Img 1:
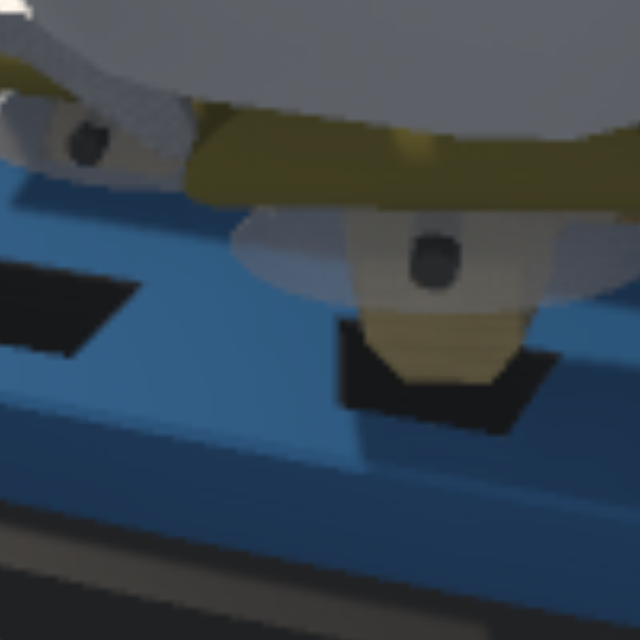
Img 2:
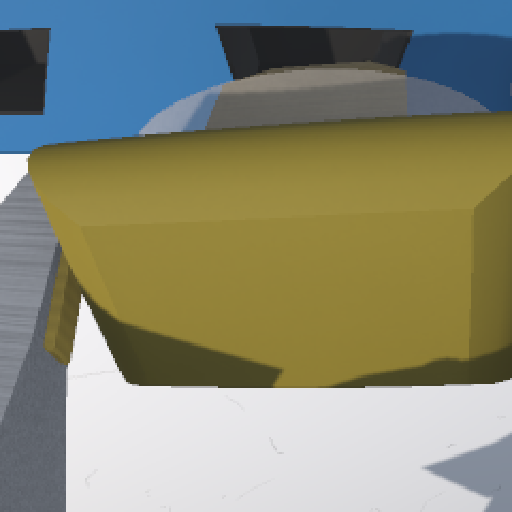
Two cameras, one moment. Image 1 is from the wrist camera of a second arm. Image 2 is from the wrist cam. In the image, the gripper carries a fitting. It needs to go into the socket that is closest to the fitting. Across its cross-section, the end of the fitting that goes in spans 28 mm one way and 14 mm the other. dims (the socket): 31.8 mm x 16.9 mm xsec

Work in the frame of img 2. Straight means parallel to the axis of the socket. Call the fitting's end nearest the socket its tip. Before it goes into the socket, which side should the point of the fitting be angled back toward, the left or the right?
It should be angled back toward the left.
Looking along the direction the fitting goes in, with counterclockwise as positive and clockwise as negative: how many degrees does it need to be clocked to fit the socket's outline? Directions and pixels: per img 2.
-9°
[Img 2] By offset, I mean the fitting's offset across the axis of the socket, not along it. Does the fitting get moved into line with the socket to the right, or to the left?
left
